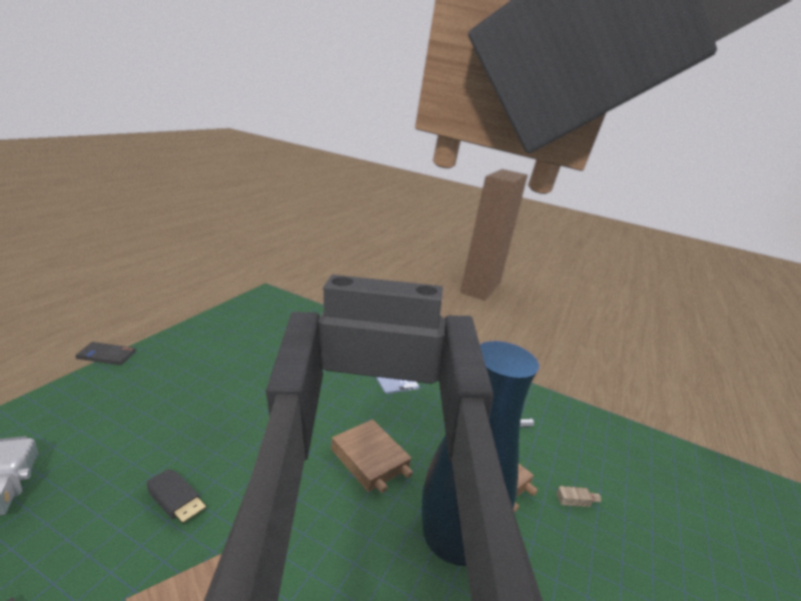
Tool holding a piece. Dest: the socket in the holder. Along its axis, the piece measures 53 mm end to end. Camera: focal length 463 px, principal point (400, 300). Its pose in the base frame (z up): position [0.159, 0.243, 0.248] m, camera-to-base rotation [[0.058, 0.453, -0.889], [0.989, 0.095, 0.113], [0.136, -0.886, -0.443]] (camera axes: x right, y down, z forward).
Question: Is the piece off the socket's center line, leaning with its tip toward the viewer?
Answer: No
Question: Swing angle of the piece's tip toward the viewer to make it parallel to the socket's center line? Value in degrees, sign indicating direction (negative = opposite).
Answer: 9
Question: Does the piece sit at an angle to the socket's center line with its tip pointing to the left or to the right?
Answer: Left
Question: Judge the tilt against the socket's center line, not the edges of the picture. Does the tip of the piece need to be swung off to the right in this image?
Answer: Yes.
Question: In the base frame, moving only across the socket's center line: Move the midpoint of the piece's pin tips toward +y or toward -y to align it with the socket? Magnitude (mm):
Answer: -y, 22.7 mm
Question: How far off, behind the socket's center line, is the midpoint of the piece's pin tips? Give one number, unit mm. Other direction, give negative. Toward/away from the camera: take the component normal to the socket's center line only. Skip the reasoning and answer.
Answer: -0.8
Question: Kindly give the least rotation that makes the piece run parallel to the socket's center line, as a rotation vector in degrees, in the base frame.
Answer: [5, -10, -1]
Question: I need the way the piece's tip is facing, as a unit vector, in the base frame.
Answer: [-0.18, 0.00, -0.98]
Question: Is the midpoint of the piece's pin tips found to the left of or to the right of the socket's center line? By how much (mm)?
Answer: Right, 23.2 mm
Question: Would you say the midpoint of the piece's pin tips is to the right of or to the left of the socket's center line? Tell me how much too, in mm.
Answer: Right, 23.2 mm
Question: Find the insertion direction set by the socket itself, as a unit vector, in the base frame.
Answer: [-0.01, 0.08, -1.00]
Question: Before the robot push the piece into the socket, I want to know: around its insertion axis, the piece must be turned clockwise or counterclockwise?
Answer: Counterclockwise
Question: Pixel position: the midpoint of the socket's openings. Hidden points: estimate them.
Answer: (384, 285)
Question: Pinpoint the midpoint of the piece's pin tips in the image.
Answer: (490, 177)
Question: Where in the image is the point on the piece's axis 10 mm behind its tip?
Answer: (502, 132)
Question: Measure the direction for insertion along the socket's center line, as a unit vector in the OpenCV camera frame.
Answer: [-0.05, 0.89, 0.46]
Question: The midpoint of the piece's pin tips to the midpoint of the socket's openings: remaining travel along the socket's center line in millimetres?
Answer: 29.6 mm
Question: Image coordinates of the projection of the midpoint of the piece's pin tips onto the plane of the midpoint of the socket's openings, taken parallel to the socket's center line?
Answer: (474, 295)
